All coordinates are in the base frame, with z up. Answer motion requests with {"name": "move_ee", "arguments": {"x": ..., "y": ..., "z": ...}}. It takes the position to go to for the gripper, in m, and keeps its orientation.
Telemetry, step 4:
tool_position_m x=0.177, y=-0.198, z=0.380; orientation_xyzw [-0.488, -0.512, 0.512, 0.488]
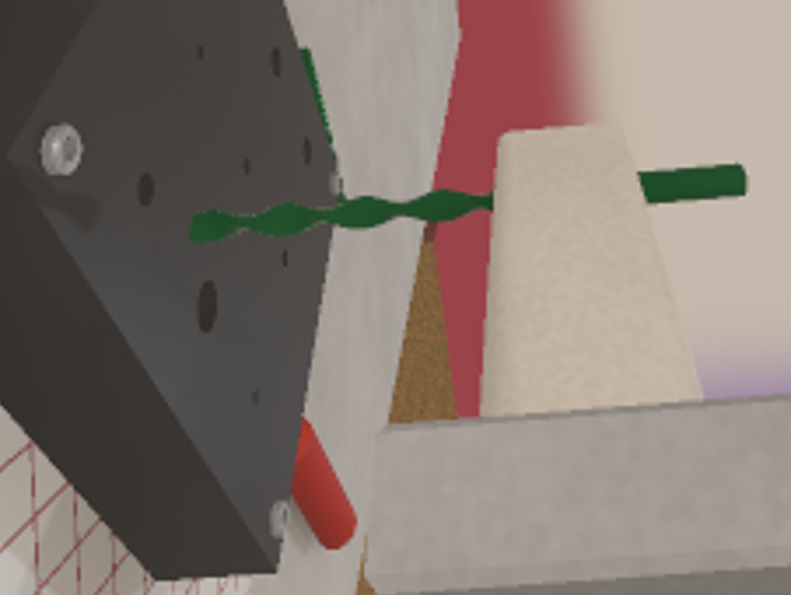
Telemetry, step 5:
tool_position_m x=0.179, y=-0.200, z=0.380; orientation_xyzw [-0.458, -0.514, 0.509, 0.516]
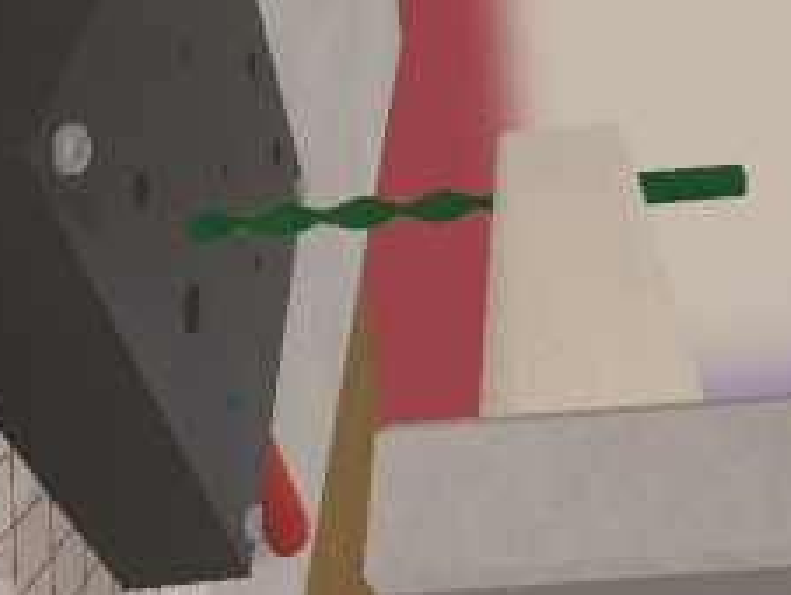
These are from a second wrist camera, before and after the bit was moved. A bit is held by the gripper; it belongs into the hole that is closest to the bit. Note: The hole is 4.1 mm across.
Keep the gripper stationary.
{"name": "move_ee", "arguments": {"x": 0.179, "y": -0.200, "z": 0.380}}
